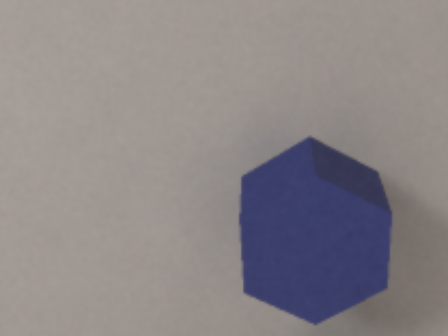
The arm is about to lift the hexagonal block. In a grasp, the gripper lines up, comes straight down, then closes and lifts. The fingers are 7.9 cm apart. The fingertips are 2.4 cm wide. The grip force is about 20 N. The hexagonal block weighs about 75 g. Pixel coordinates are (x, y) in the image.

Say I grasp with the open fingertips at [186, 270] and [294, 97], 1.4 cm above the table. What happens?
It slips out as the fingers close.
